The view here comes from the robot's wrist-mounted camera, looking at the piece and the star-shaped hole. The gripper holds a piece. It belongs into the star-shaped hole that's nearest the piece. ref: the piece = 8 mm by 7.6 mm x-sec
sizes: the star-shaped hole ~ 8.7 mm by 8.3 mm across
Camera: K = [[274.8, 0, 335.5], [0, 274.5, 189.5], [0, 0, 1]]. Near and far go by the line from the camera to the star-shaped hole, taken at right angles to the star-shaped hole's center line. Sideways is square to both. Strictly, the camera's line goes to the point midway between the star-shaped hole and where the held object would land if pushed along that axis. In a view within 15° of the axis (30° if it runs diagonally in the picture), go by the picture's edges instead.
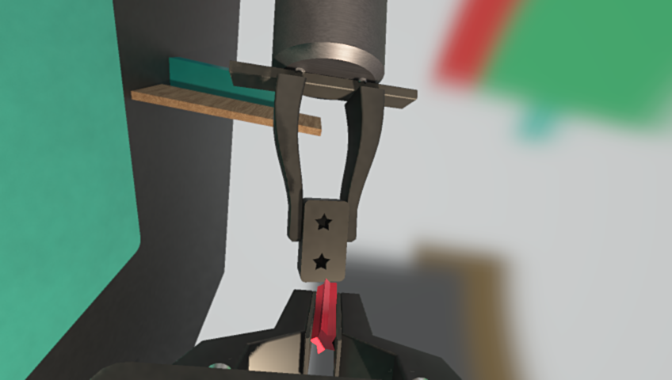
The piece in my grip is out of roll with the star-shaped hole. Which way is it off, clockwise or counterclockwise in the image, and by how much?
Counterclockwise, by 16°.
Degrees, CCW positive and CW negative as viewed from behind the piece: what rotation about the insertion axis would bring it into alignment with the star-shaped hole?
-16°
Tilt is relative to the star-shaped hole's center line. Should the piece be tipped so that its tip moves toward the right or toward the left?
Its tip should move toward the left.
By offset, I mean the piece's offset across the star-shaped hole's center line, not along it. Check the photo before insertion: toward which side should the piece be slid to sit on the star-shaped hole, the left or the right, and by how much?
The right, 3.2 mm
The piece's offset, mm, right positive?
-3.2 mm
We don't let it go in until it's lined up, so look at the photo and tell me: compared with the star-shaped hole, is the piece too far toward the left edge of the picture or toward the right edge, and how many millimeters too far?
Toward the left edge, 3.2 mm
